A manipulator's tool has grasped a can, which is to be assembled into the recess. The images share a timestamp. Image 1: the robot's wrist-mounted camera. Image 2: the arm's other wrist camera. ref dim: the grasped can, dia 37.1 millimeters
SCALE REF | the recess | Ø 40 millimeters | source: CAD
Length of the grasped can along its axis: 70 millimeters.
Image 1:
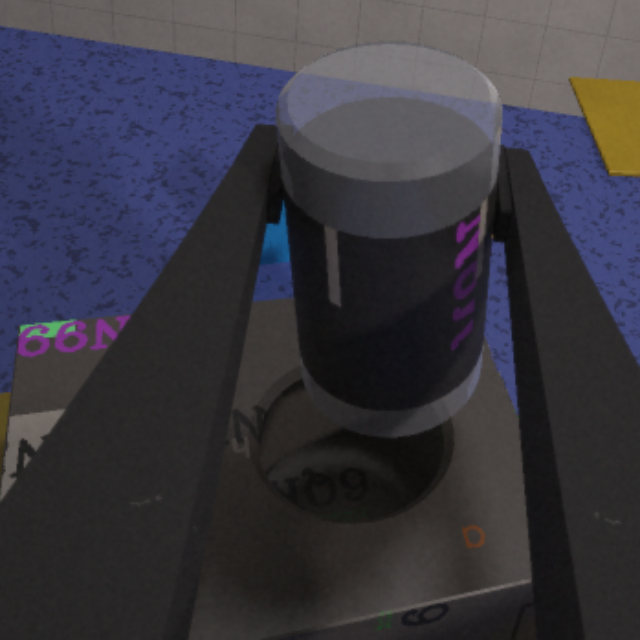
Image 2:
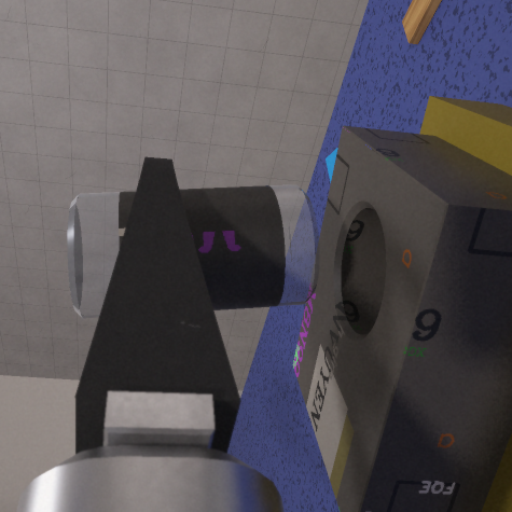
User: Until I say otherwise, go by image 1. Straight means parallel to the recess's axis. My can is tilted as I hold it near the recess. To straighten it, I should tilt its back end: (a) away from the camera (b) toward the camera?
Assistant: a

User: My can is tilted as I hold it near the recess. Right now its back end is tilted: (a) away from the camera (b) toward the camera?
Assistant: b

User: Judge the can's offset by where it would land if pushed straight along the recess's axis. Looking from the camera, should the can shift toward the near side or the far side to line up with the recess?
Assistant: Near side

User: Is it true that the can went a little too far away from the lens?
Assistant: Yes

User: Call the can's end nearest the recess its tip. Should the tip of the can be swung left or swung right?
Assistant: It should be swung left.

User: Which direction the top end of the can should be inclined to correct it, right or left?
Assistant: It should be inclined to the right.
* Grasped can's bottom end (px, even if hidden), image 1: [392, 364]
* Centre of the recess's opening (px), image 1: [353, 431]
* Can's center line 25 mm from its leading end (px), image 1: [391, 282]
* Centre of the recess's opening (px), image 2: [356, 269]
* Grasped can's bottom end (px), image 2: [303, 243]
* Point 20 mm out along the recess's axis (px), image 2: [295, 264]
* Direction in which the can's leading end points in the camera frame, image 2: [0.99, -0.04, 0.10]
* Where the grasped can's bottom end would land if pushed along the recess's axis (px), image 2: [360, 248]
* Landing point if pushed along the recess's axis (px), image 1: [383, 422]
